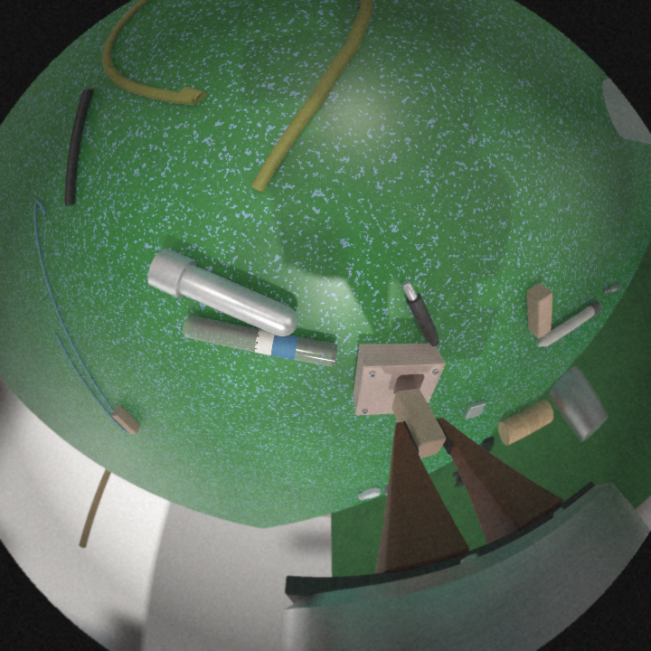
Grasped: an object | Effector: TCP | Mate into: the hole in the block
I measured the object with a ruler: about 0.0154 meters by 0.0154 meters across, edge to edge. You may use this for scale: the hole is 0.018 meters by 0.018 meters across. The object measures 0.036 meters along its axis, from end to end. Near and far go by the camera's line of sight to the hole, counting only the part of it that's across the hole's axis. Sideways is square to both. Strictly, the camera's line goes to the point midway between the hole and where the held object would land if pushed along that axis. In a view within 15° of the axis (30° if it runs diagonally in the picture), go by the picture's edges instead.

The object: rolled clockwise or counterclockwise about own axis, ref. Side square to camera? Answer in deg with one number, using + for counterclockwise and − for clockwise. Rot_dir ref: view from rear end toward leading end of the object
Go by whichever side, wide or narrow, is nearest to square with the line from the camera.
-30
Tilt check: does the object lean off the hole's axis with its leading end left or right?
Left
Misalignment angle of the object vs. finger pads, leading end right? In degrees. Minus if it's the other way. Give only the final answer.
-6
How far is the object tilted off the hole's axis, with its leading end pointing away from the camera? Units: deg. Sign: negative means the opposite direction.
1
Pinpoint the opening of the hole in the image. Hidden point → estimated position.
(408, 384)
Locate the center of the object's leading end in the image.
(405, 398)
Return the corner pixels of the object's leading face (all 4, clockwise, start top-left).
(396, 391), (419, 388), (413, 404), (392, 408)
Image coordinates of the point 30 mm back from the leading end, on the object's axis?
(424, 439)
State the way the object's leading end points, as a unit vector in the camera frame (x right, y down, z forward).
[-0.10, -0.51, 0.86]
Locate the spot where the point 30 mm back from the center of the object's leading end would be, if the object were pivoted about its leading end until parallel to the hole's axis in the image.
(418, 442)
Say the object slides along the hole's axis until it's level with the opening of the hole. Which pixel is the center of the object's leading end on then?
(401, 385)
